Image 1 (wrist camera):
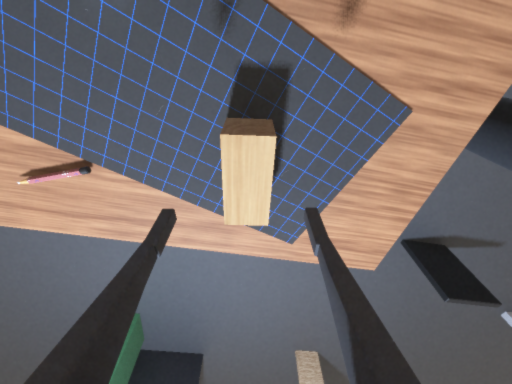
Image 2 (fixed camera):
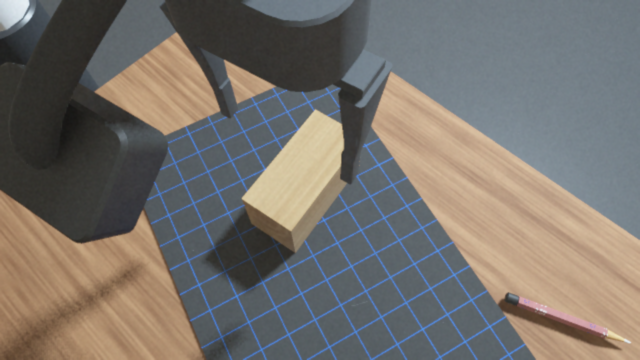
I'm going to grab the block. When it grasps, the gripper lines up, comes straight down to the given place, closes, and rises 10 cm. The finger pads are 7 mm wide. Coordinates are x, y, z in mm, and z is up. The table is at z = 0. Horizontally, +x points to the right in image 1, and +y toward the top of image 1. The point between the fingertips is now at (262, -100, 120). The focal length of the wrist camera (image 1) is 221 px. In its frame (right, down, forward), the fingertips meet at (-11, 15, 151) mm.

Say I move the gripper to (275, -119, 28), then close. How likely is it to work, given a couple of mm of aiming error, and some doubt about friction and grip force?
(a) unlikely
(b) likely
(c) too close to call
b
